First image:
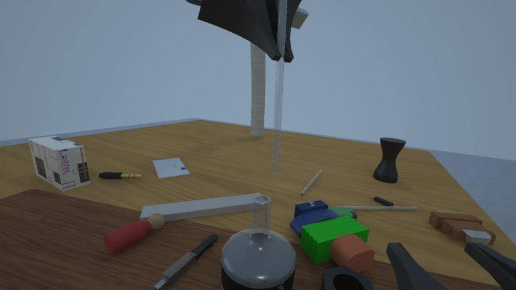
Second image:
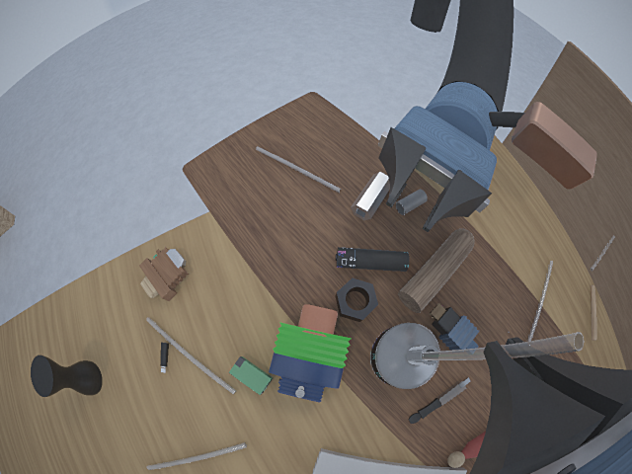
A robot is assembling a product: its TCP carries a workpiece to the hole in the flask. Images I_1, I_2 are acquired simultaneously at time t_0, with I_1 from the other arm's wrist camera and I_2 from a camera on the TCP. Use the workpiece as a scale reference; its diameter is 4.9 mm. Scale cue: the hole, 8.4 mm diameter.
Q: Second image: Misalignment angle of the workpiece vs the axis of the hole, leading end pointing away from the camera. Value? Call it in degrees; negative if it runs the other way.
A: -1.4
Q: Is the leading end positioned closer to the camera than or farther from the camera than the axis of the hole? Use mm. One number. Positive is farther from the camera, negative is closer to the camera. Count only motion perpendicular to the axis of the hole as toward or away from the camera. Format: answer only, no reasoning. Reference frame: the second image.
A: -11
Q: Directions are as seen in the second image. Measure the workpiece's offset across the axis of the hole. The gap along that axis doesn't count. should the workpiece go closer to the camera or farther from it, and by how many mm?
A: farther from the camera, 11 mm
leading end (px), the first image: (275,171)
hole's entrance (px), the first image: (261,198)
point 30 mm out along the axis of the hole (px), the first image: (263,157)
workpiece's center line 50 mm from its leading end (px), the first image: (278,98)
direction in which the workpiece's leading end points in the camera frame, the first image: [-0.02, 0.97, 0.26]
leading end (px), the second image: (425,356)
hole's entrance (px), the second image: (430,355)
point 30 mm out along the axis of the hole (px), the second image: (450,354)
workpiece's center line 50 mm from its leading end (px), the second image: (469,354)
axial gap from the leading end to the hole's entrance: 18 mm
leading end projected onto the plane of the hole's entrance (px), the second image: (415,356)
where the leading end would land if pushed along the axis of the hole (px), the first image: (273,195)
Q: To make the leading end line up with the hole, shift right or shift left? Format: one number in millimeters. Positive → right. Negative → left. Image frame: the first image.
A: -8
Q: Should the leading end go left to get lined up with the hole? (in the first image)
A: yes
